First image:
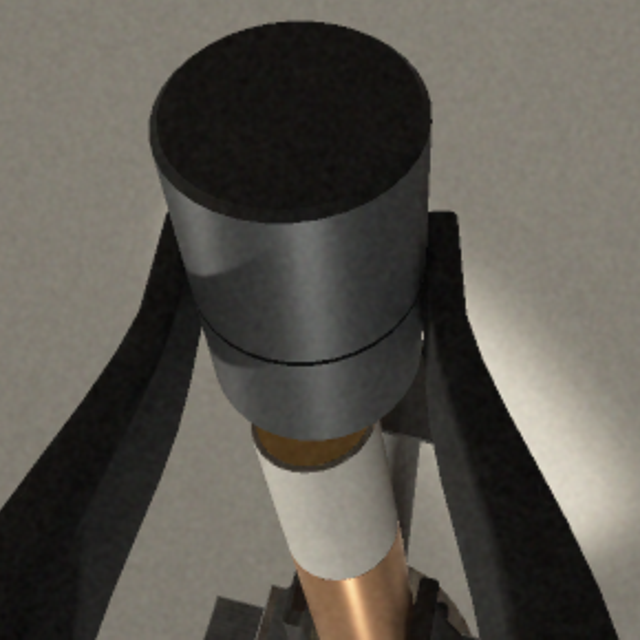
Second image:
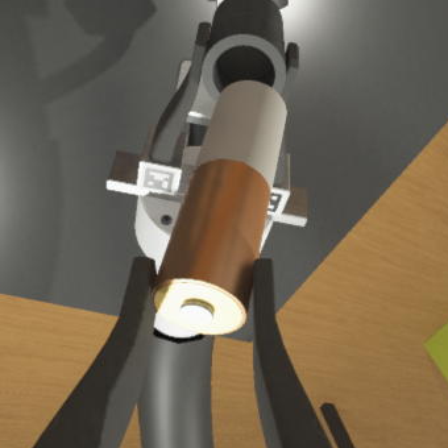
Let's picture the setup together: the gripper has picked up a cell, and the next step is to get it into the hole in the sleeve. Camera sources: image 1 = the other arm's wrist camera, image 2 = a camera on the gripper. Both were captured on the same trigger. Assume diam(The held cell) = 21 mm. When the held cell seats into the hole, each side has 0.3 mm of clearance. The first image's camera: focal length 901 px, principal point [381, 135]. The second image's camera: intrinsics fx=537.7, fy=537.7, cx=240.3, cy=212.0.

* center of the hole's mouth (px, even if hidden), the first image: [317, 340]
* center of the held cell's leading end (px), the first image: [313, 413]
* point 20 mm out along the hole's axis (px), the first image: [325, 408]
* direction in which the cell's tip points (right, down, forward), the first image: [-0.11, -0.79, -0.60]
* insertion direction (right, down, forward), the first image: [-0.01, -0.69, -0.73]
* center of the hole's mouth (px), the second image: [243, 75]
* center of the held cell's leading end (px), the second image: [251, 110]
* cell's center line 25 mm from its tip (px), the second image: [236, 166]
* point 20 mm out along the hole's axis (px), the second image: [241, 103]
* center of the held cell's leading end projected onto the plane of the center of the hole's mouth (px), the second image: [253, 68]
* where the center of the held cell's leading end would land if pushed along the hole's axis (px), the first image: [300, 320]
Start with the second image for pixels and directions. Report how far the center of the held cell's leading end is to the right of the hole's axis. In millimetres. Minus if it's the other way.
3.2
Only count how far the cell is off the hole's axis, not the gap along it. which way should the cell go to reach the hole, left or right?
left
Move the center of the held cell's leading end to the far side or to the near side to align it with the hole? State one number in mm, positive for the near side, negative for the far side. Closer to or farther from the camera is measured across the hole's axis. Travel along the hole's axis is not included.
-2.8
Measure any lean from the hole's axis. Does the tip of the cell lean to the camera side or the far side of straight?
It leans to the camera side, by 8.2°.
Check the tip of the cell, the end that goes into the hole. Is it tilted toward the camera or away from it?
Toward the camera
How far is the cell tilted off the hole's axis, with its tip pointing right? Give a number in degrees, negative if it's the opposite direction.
7.5
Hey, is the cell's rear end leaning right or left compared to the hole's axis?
left
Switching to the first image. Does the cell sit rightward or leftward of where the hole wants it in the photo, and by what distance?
Leftward, 2.0 mm
